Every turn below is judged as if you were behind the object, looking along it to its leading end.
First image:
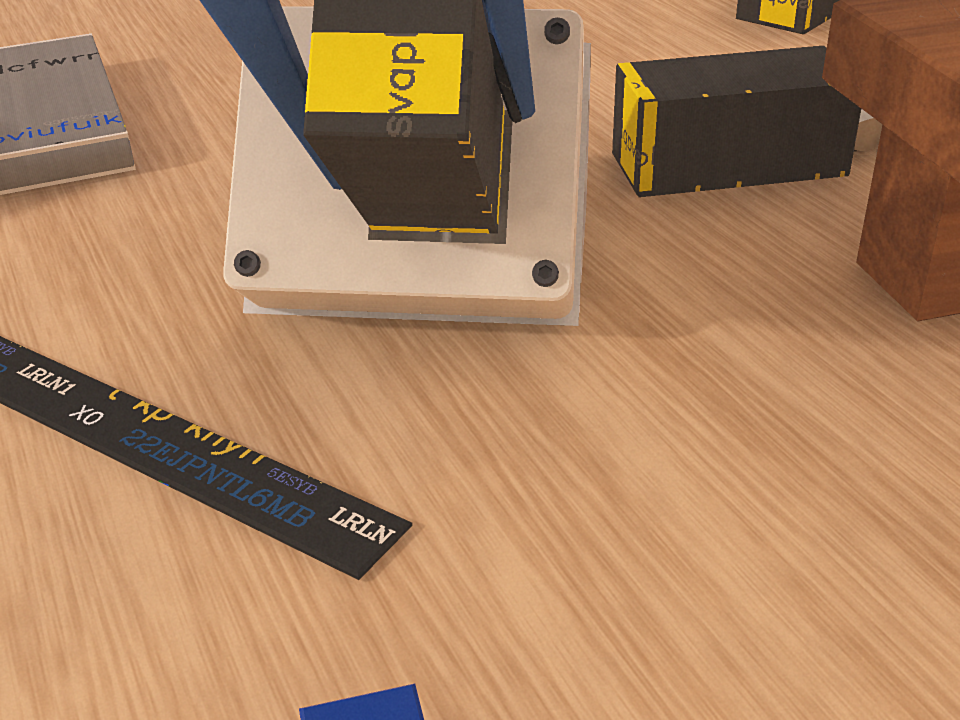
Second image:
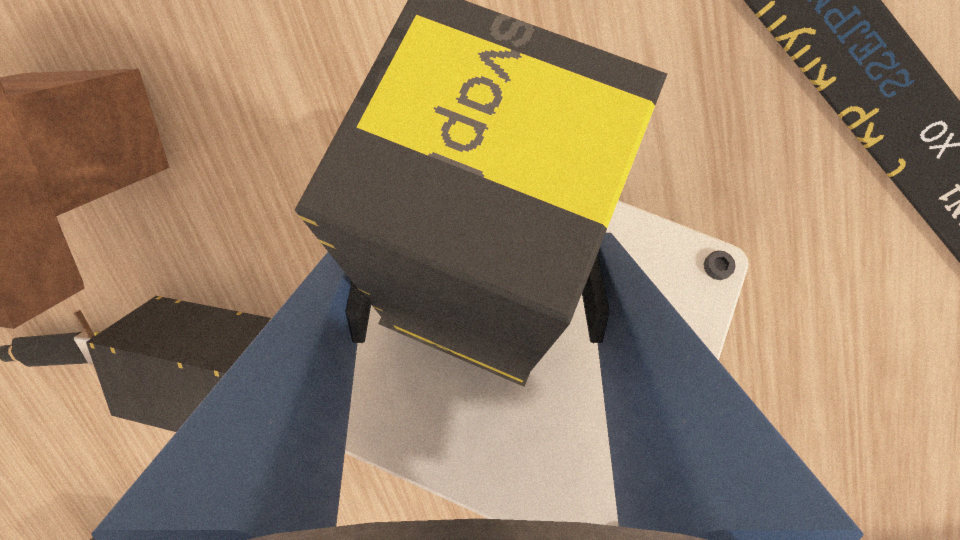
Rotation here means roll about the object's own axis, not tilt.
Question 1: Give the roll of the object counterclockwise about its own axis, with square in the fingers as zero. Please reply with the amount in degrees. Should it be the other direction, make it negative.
-23

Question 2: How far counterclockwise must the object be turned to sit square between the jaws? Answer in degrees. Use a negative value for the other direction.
23
